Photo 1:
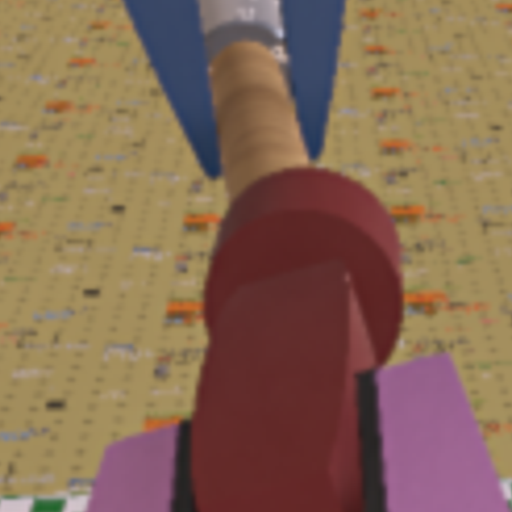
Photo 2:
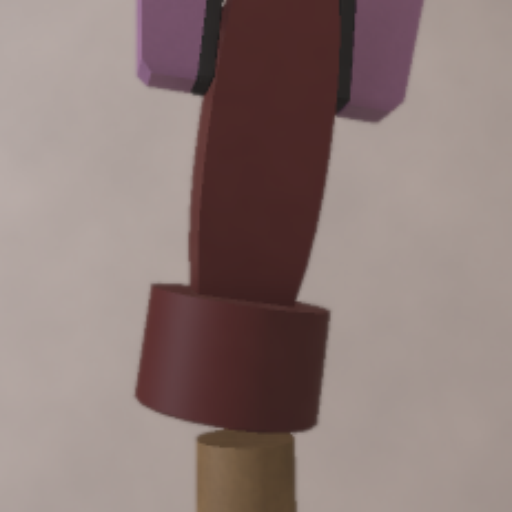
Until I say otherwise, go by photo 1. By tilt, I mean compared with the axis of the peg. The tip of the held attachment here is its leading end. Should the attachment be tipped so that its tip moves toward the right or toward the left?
Its tip should move toward the left.

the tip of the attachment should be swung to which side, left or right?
left

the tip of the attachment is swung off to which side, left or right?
right

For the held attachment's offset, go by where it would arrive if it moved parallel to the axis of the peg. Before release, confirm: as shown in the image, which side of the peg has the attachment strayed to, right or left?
Right

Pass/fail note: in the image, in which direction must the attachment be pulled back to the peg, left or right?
Left

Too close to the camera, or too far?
Too close.
